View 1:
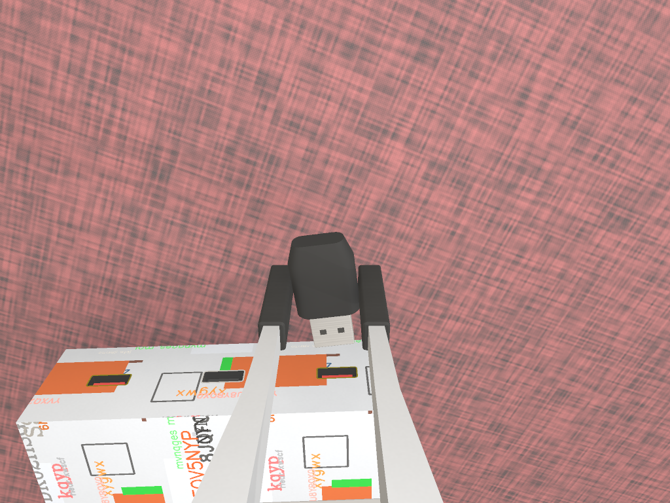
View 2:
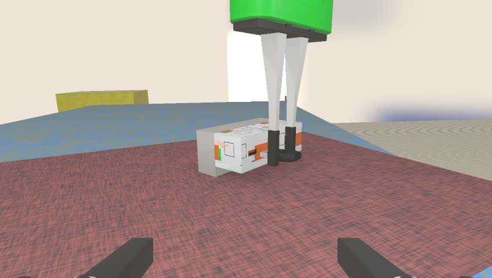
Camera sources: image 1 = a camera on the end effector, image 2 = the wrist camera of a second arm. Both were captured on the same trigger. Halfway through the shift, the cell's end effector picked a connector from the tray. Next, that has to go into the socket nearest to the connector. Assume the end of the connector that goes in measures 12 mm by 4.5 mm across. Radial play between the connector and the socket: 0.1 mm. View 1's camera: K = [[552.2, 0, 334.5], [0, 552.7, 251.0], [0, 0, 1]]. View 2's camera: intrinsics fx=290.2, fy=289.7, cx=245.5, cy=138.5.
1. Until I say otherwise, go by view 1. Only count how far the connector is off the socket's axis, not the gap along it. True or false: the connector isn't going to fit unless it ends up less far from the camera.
False
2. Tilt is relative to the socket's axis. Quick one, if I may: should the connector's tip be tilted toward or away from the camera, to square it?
Toward
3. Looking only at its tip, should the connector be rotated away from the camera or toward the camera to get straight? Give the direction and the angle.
Toward the camera, 3.3°
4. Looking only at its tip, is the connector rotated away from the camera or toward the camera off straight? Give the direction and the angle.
Away from the camera, 3.3°
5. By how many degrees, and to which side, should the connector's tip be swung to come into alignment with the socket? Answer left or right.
6.3 degrees, left
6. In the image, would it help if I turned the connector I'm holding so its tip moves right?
No
